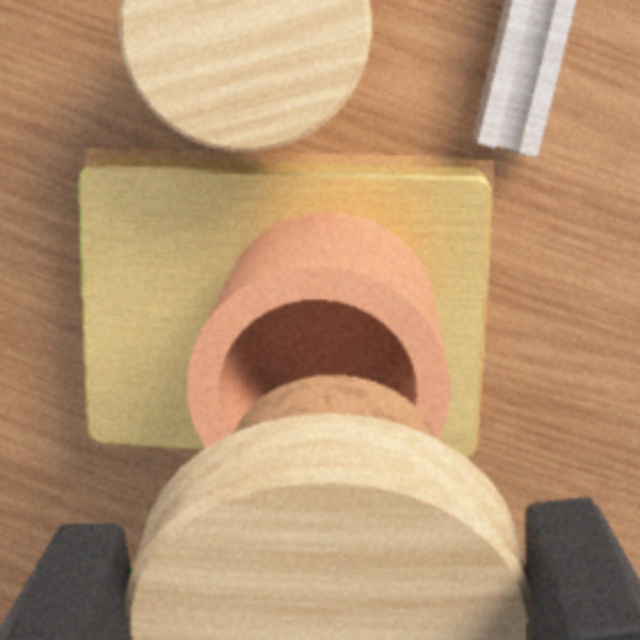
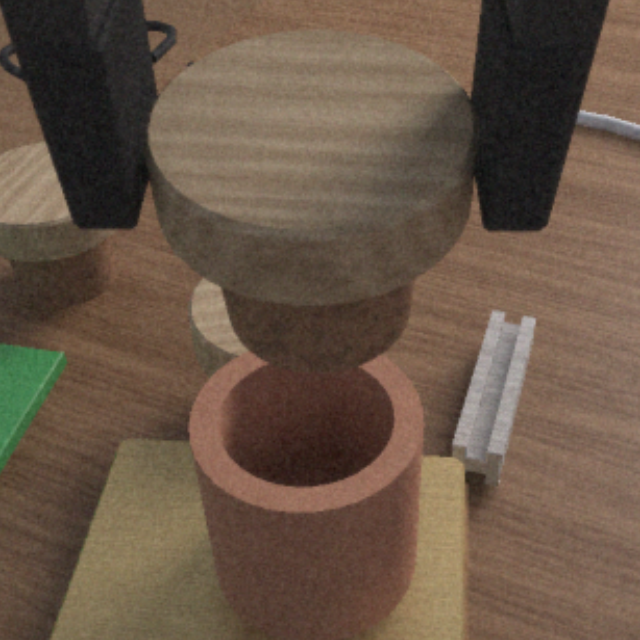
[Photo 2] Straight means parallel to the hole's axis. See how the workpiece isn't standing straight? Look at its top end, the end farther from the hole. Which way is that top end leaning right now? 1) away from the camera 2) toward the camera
2
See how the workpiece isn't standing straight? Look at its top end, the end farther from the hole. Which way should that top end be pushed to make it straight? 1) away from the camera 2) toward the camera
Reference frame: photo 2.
1
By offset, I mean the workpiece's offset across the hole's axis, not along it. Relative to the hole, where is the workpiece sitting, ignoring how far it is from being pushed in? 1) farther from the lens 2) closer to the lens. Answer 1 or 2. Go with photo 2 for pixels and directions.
2
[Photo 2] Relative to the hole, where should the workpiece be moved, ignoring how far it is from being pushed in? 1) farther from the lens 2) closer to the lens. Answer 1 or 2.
1
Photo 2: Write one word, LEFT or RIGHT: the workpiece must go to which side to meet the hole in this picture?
LEFT
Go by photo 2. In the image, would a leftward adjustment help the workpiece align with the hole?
Yes
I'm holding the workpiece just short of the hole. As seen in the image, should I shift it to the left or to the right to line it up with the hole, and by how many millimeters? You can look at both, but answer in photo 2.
To the left, 3.6 mm
